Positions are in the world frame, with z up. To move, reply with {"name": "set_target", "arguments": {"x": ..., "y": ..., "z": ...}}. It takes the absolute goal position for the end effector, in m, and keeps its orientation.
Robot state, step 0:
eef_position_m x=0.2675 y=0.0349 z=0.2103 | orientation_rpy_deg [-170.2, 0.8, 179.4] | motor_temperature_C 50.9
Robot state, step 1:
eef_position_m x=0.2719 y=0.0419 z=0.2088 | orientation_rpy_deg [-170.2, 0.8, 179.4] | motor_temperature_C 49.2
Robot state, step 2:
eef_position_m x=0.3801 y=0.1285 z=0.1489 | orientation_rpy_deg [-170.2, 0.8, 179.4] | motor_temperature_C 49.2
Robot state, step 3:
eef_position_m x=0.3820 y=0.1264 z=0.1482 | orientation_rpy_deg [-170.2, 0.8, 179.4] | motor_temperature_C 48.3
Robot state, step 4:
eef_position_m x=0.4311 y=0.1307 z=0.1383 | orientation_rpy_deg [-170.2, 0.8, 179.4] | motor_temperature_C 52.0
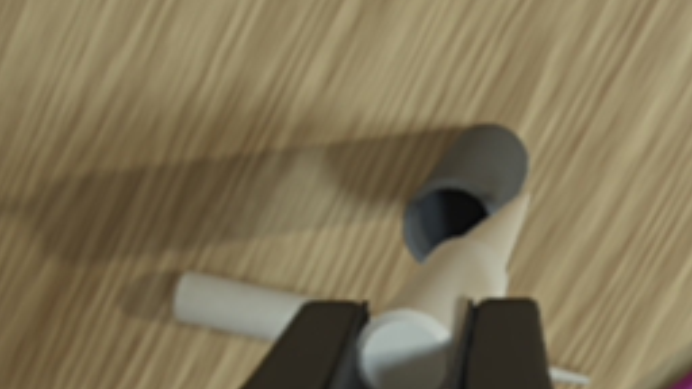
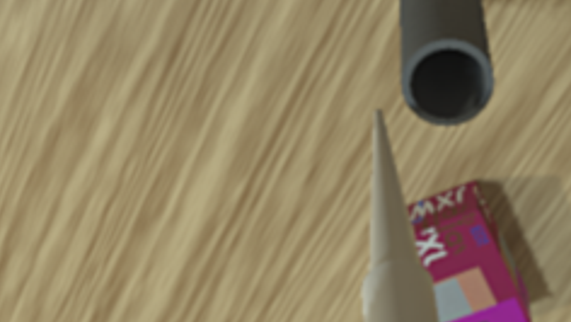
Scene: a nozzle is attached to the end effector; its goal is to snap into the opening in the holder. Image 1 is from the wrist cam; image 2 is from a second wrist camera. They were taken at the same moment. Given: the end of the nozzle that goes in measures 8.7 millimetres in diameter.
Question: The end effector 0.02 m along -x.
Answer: {"name": "set_target", "arguments": {"x": 0.4111, "y": 0.1307, "z": 0.1383}}
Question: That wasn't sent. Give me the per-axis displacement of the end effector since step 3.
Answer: x=0.0491 y=0.0043 z=-0.0099
